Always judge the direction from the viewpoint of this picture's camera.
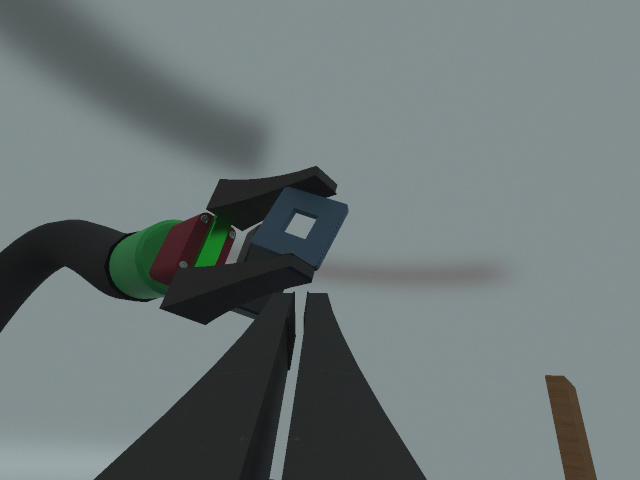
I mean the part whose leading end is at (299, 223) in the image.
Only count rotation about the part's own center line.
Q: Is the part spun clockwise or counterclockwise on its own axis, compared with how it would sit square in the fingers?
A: Clockwise
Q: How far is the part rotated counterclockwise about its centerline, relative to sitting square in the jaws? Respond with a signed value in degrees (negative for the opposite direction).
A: -13
